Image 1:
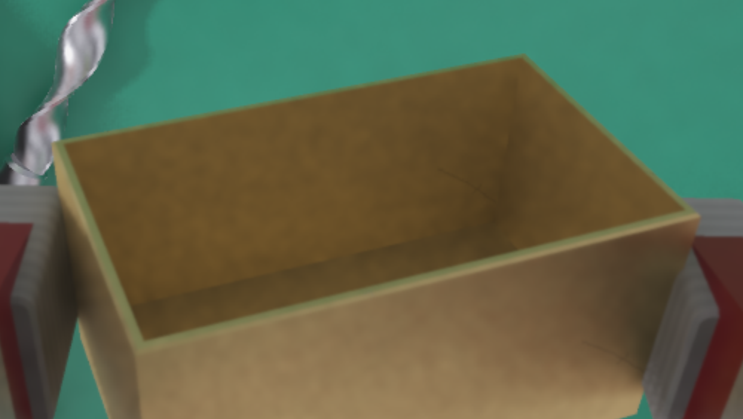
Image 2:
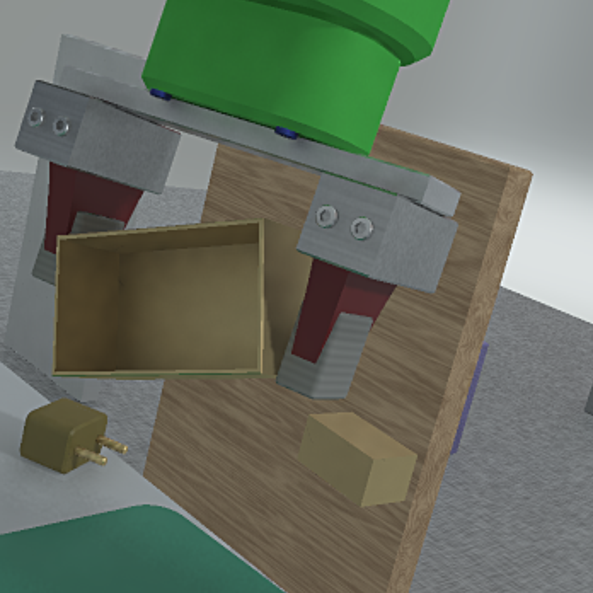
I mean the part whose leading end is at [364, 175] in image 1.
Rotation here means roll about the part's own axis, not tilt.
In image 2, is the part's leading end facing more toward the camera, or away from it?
toward
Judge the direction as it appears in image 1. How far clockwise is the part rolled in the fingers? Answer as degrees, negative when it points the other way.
-22
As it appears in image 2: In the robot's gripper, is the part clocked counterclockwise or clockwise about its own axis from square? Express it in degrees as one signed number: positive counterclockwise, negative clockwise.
+22
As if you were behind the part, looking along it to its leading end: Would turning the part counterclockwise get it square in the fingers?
yes
